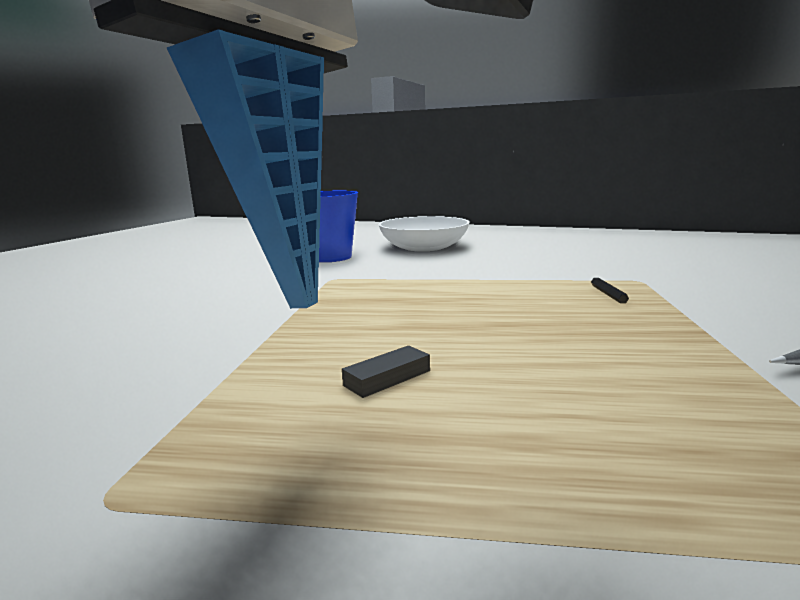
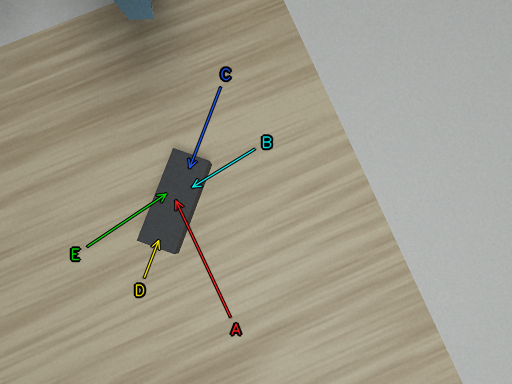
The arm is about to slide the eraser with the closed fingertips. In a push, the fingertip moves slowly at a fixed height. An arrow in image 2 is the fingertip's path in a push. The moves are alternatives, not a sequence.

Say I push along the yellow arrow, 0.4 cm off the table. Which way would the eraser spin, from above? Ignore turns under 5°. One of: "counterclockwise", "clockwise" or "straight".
straight

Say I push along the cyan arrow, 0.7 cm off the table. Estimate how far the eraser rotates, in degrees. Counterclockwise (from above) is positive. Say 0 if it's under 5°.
19
